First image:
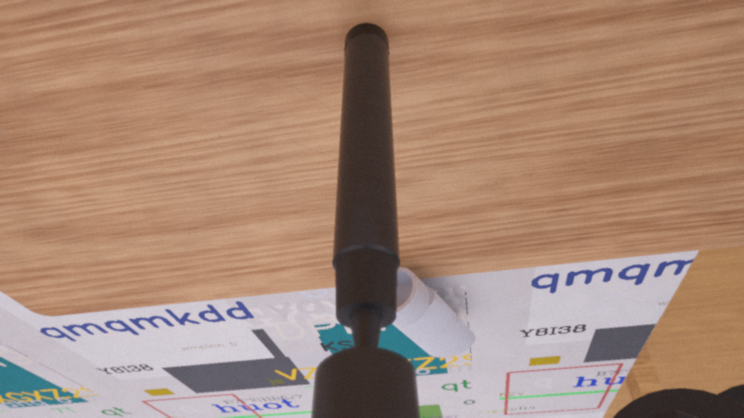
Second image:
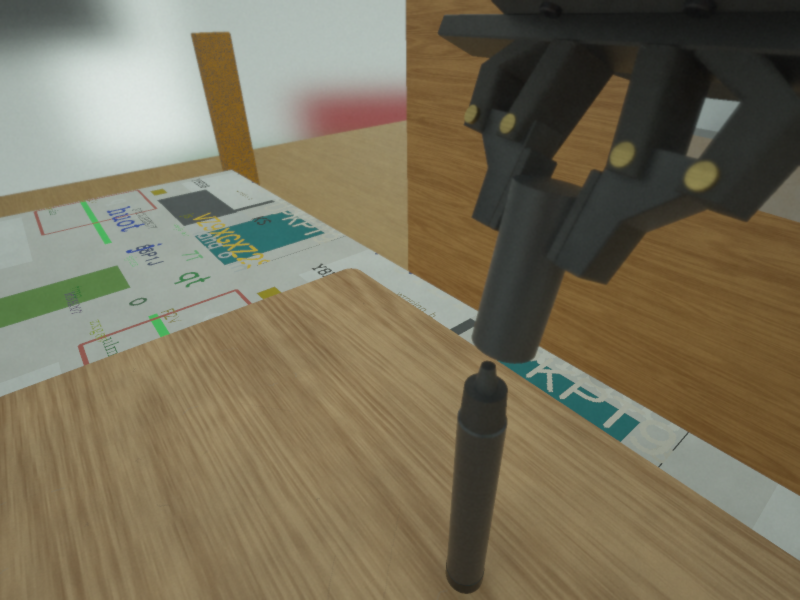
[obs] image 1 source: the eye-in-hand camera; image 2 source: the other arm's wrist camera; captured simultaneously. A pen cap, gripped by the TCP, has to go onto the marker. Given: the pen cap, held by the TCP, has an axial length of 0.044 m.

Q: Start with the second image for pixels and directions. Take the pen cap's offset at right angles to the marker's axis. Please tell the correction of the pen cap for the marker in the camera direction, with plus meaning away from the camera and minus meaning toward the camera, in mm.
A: -3.1 mm

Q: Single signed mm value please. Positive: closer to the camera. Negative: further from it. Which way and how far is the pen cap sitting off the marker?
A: -3.1

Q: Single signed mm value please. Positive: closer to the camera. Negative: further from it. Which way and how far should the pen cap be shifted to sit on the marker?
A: 3.1

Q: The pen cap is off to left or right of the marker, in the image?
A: Right

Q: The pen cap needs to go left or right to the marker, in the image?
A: Left

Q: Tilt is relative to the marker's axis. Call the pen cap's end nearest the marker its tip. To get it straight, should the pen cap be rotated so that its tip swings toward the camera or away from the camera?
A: Away from the camera

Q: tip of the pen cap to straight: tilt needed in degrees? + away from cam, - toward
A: +7°

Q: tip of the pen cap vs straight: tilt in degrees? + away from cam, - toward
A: -7°

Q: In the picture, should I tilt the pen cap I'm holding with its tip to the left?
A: No
